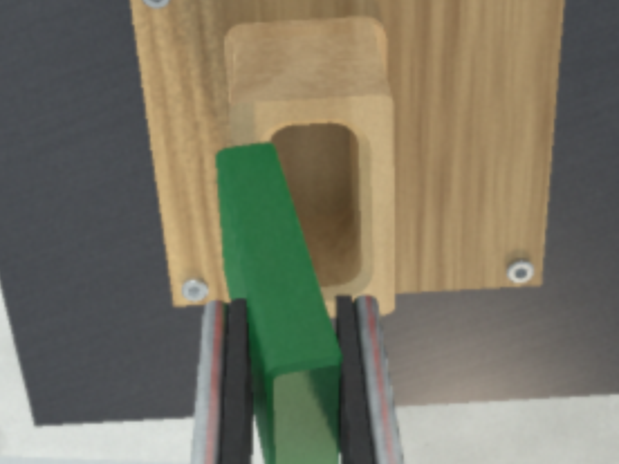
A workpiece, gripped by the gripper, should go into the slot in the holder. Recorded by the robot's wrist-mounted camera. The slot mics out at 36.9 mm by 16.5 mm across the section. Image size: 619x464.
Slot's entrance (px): (316, 215)
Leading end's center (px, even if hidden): (247, 209)
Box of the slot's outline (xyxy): [268, 128, 362, 294]
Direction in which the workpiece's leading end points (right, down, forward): [-0.21, -0.55, 0.81]
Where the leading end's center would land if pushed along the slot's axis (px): (248, 180)

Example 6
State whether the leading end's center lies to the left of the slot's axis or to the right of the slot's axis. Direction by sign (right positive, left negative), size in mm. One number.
-12.3

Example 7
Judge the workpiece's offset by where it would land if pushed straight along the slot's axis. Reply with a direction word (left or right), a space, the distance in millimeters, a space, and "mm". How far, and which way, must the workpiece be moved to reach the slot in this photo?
right 12.3 mm

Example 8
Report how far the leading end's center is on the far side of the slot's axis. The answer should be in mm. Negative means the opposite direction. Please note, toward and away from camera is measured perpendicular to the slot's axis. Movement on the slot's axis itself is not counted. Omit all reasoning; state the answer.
-8.1

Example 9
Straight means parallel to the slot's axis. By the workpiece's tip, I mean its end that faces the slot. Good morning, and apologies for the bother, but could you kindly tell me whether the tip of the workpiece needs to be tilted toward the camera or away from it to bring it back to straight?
Away

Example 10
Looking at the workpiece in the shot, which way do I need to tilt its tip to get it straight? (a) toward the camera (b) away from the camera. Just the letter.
b

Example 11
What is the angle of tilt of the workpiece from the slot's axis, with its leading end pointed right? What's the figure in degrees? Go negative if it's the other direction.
-11

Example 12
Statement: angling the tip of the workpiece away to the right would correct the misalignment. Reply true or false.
true
